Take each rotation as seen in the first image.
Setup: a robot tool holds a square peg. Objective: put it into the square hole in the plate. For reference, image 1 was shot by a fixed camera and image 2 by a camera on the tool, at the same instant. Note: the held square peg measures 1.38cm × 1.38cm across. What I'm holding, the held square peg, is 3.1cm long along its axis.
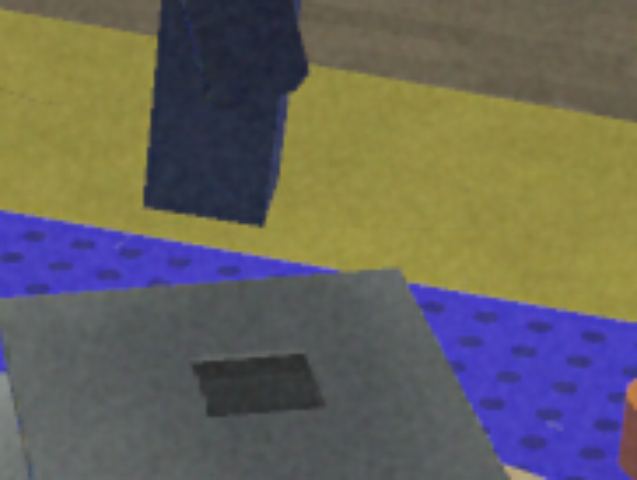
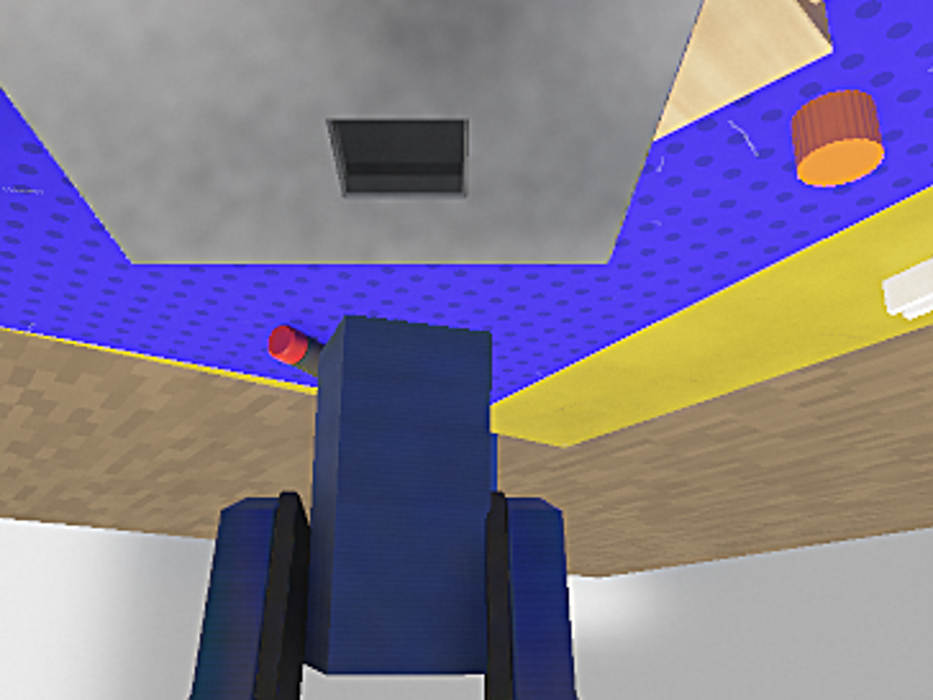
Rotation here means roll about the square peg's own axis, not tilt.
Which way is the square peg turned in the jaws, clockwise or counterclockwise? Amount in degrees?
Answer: clockwise, 18°
